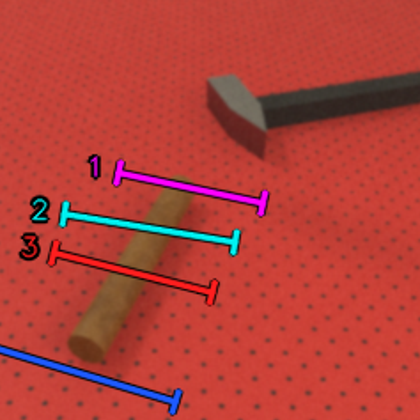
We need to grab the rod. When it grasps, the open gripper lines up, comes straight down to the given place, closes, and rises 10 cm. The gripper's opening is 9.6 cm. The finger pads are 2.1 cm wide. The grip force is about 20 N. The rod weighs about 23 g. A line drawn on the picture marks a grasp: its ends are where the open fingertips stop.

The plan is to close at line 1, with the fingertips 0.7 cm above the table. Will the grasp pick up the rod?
Yes
